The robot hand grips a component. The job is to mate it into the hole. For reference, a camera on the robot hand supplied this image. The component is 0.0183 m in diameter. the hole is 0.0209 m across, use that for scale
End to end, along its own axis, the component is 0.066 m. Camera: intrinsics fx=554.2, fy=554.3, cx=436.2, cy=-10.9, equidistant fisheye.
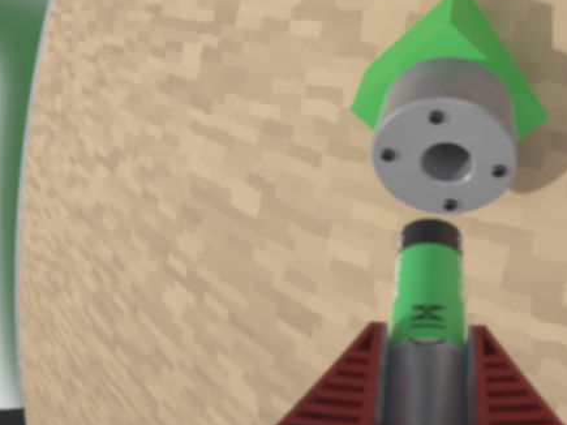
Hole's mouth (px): (447, 164)
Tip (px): (430, 238)
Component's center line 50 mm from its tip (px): (425, 393)
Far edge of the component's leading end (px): (428, 258)
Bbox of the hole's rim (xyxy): [422, 144, 472, 183]
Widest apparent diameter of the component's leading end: 64 px
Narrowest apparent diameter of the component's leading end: 41 px
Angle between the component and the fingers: 0°
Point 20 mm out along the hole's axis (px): (444, 196)
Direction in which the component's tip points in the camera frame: [0.01, -0.38, 0.93]
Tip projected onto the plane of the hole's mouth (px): (445, 112)
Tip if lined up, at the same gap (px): (434, 293)
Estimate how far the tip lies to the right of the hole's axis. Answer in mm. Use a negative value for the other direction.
-3.0
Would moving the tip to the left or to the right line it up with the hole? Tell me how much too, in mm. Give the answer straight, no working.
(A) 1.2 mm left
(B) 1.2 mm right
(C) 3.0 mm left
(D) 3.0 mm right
D
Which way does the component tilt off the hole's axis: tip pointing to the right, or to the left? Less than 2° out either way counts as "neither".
Left
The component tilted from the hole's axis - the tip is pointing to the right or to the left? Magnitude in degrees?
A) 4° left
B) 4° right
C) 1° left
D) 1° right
A
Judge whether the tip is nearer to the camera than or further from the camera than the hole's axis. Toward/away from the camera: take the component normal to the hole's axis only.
Nearer
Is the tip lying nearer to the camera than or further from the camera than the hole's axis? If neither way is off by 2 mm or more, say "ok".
Nearer
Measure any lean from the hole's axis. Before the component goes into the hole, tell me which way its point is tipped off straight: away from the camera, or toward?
Toward
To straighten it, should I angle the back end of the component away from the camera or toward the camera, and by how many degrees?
Toward the camera, 2 degrees
